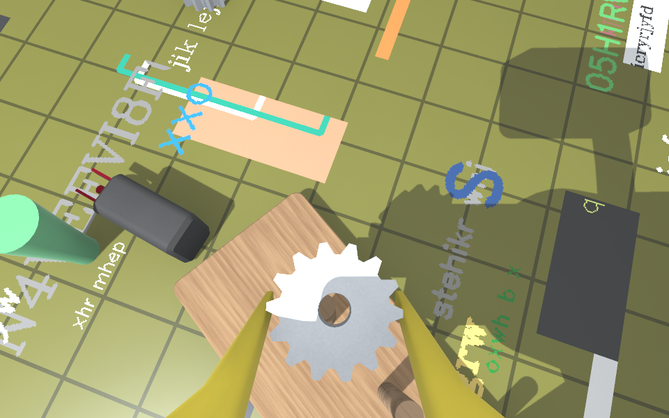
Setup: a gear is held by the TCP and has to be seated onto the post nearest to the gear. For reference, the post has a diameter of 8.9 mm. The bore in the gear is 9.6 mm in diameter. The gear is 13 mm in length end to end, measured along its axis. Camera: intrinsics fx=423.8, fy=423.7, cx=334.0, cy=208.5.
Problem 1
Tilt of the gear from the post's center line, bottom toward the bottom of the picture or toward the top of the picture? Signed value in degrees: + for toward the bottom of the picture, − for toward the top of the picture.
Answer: -6
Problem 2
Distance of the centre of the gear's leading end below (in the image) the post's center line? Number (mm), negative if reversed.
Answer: +1.2
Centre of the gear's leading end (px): (334, 308)
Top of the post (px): (321, 306)
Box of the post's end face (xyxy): [308, 293, 335, 320]
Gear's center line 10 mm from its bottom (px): (334, 309)
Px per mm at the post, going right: 3.0
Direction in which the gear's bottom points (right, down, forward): [0.00, 0.20, 0.98]
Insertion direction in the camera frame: [0.01, 0.30, 0.95]
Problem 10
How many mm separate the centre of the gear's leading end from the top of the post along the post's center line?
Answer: Unclear from nearly end-on: about 3 to 19 mm. A side view would help.
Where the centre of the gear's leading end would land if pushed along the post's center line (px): (334, 310)
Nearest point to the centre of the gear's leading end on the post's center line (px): (320, 304)
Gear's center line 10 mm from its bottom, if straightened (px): (334, 306)
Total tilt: 6 deg
